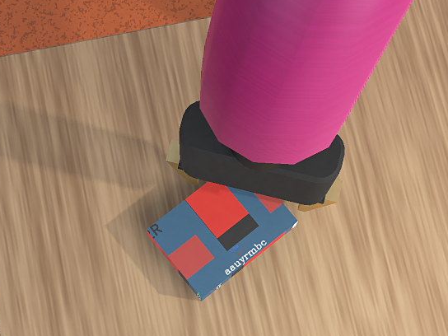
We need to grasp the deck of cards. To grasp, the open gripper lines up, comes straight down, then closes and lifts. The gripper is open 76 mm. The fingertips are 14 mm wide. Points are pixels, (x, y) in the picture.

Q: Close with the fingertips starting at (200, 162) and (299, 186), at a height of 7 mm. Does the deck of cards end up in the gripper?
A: No.
